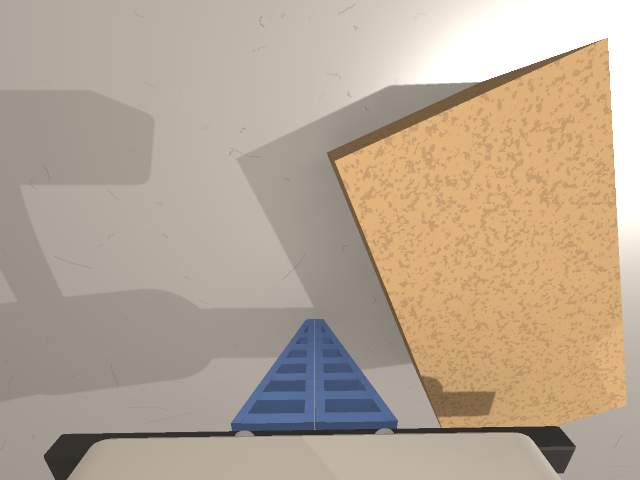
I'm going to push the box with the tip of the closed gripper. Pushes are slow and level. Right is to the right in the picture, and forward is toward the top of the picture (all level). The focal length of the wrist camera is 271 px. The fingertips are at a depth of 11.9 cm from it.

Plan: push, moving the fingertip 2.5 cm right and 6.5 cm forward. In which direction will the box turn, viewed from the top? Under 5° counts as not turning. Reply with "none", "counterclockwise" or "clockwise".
clockwise

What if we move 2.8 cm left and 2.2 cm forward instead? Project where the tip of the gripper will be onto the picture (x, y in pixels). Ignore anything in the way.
(244, 285)

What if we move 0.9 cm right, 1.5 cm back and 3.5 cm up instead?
(342, 431)

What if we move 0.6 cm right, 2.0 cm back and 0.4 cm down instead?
(326, 358)
